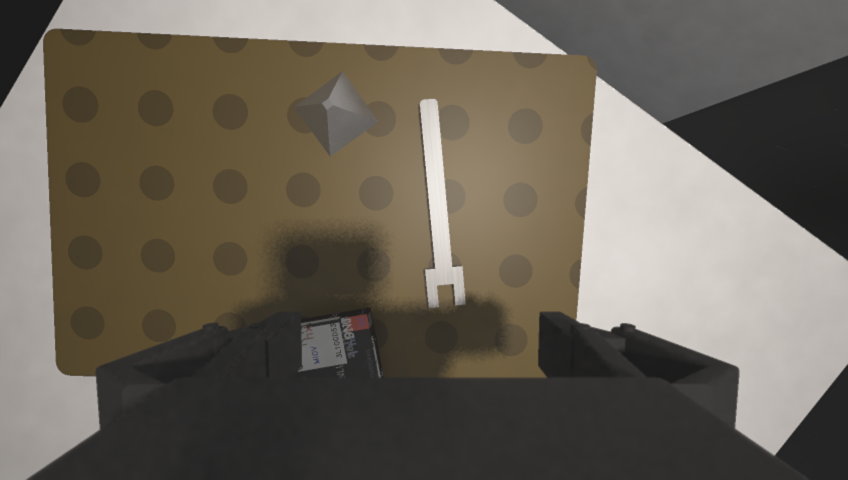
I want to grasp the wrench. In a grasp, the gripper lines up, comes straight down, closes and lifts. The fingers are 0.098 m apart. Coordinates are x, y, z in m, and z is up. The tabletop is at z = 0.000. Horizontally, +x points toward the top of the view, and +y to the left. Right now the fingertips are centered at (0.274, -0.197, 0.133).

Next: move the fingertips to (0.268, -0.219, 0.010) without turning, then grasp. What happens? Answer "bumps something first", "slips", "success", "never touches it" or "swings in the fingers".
never touches it

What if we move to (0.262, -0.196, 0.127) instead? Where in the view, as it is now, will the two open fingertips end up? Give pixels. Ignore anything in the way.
(304, 359) and (530, 359)

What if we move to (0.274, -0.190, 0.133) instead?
(282, 337) and (520, 337)

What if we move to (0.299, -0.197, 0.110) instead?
(316, 269) and (523, 269)
